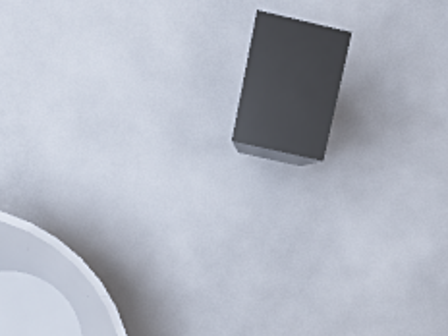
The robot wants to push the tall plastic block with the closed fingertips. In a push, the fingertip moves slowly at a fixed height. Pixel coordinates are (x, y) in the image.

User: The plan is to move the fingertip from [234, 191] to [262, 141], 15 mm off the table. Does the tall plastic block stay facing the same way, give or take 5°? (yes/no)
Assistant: yes
